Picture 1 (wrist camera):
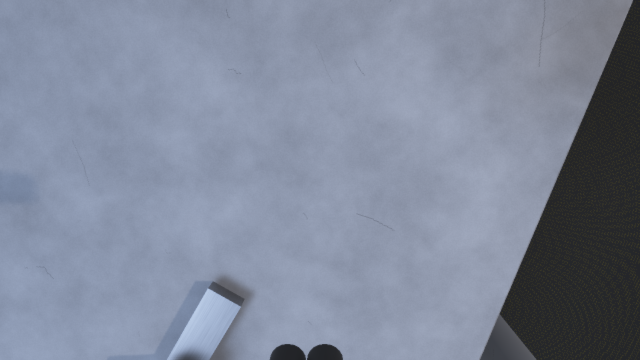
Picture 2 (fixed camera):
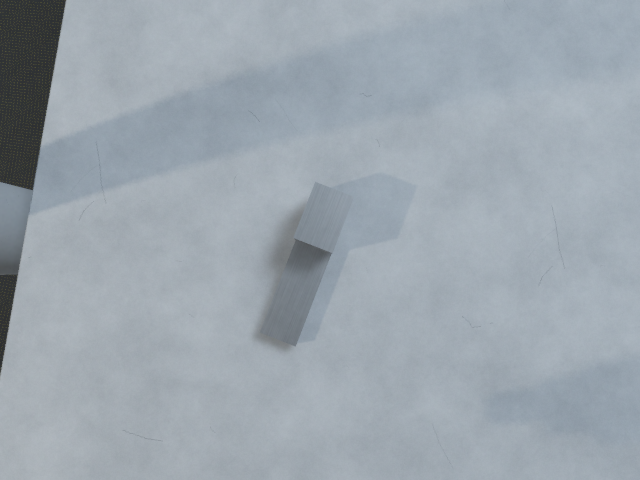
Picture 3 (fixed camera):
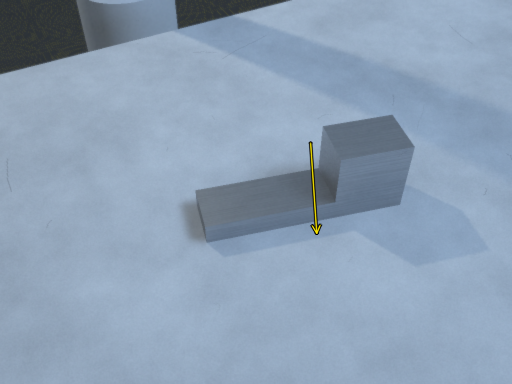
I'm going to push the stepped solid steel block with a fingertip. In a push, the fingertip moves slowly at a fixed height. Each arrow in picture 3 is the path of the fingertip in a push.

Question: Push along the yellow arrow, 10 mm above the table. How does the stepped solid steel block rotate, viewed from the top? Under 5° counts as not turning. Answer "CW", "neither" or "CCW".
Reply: CCW
